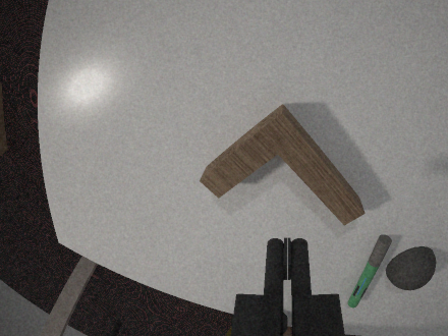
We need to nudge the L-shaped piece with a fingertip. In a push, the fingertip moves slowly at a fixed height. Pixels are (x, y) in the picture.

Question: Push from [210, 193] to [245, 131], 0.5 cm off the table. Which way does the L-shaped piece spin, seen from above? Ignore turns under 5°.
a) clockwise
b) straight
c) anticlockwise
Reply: a
